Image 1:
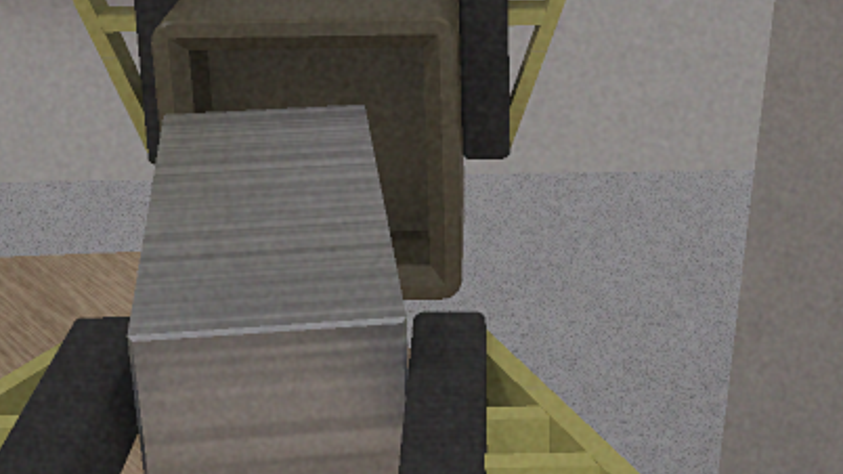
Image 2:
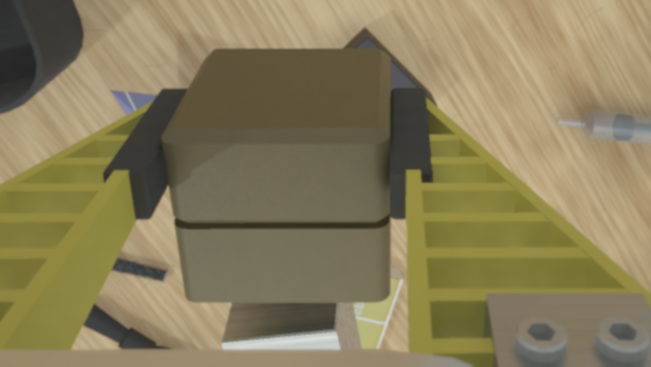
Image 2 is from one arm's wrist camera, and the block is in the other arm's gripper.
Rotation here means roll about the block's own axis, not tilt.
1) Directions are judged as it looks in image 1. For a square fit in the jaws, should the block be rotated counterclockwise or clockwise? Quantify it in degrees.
0 deg

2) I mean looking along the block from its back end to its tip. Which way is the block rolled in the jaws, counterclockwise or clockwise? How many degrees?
0 deg

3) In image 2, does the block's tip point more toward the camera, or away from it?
Toward
